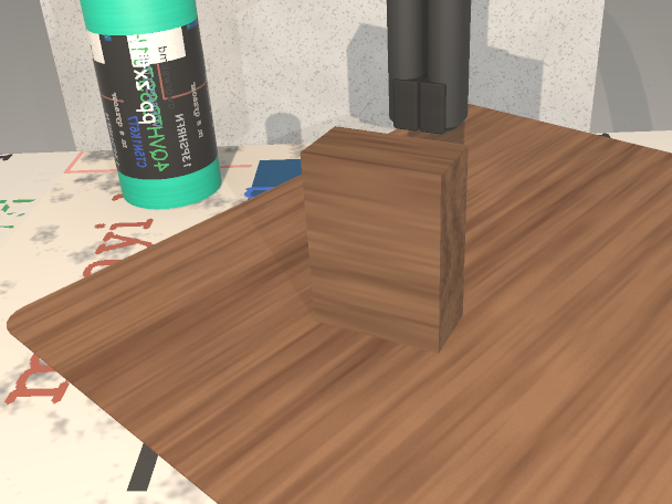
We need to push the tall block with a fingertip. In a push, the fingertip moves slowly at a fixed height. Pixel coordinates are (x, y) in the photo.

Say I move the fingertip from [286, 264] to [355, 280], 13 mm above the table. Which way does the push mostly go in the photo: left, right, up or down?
right

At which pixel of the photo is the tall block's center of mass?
[386, 238]

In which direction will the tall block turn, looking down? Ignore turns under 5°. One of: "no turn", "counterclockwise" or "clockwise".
no turn
